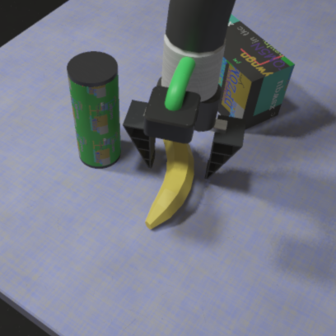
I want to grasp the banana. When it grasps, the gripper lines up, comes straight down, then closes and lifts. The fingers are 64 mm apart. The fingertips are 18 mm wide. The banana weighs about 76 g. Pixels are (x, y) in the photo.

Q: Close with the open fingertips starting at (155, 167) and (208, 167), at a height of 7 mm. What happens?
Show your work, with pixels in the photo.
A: Way in: clear.
The fingers overlap it by 21 mm from their tips.
Width at the pads: 32 mm
Once gripped, the pads press on it head-on.
Weight: about 76 g
Center of mass: (174, 171), 17 mm horizontally from the middle of where it's gripped
The pads can hold that.
Answer: It's held firmly, and lifts cleanly.
